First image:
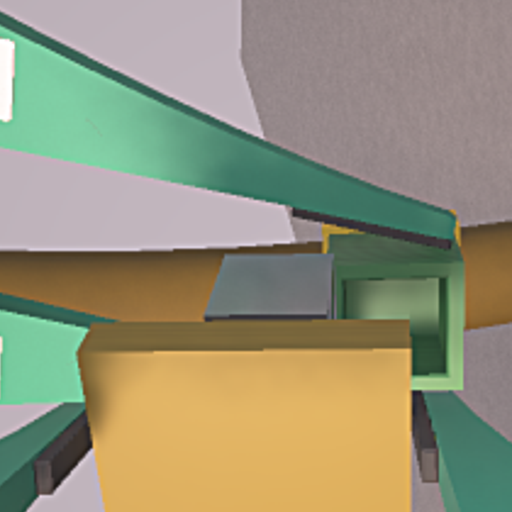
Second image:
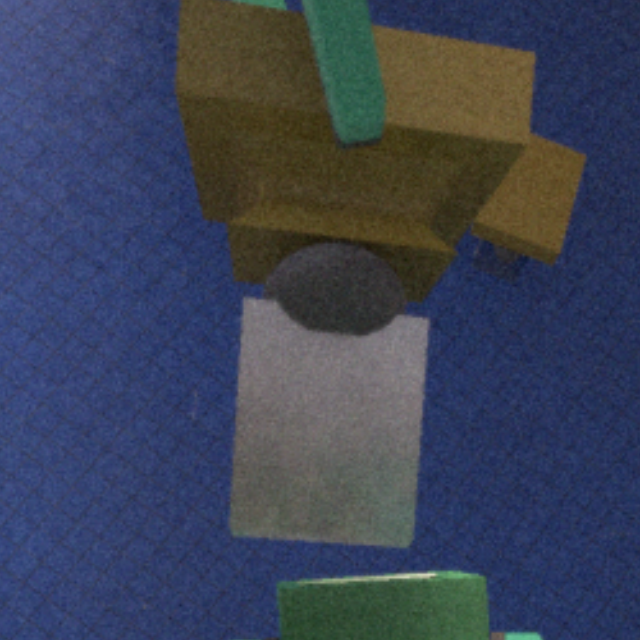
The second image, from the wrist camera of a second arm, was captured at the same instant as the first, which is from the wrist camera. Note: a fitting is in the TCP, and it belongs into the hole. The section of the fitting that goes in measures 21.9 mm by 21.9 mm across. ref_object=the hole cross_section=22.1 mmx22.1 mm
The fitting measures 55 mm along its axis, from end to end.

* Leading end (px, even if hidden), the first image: [283, 301]
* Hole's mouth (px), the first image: [396, 329]
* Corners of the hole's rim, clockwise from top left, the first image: [342, 281], [447, 278], [447, 375], [346, 378]
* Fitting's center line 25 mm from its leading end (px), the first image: [270, 360]
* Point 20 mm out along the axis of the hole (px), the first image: [399, 364]
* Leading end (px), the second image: [318, 539]
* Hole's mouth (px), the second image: [374, 579]
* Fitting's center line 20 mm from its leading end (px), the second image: [328, 384]
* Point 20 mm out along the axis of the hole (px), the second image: [366, 448]
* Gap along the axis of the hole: 6.5 mm
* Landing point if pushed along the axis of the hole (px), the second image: [321, 589]
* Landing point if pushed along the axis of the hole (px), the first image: [285, 291]
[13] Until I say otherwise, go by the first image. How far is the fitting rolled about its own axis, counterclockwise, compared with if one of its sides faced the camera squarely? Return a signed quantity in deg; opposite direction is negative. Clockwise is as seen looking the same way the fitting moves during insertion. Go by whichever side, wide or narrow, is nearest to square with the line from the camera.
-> 14
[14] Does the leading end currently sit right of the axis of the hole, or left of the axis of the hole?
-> Left
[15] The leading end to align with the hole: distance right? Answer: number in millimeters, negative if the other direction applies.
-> 23.9
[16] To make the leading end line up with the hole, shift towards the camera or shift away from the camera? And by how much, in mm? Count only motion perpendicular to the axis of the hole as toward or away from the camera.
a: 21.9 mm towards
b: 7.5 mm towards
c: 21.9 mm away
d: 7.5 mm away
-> d
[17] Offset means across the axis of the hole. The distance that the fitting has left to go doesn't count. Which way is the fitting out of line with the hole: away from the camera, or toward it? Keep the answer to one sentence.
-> It is out of line toward the camera.
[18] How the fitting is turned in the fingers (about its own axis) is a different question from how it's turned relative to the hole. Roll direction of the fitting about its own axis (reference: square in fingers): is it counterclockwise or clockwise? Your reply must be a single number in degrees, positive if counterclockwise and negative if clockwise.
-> 0
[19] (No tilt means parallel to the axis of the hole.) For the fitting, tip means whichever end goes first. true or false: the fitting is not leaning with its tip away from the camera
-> true
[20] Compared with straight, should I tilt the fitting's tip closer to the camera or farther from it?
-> Farther from the camera.
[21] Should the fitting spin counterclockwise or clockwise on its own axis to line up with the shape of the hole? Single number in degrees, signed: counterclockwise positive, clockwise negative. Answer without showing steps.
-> 0
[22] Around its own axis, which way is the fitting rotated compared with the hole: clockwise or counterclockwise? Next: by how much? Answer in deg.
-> 0°
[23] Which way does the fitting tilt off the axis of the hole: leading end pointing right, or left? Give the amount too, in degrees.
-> 1° right
